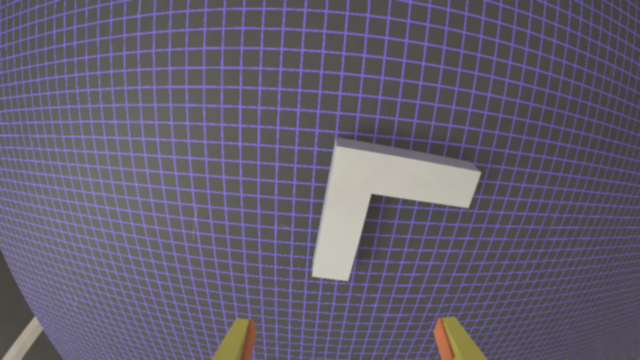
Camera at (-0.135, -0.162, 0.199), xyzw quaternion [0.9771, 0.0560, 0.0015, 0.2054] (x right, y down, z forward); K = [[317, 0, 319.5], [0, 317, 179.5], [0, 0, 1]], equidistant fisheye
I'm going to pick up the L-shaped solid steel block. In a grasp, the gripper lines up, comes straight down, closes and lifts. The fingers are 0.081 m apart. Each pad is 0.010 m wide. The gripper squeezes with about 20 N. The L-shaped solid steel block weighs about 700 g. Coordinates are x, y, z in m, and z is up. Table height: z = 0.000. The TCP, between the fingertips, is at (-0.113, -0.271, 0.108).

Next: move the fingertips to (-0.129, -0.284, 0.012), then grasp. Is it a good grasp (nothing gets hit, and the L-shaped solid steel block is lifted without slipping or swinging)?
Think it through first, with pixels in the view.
Open fingertips: (258, 230) and (372, 231)
Their height above the table: 0.012 m
Way in: clear.
The fingers overlap it by 0.008 m from their tips.
Width at the pads: 0.031 m
Once gripped, the pads press on it about 20° from head-on.
Weight: about 700 g
Center of mass: (376, 199), 0.035 m horizontally from the middle of where it's gripped
That's more twist than the pads can resist.
Answer: No

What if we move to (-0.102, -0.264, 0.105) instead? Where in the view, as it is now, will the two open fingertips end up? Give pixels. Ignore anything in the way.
(281, 313) and (460, 308)
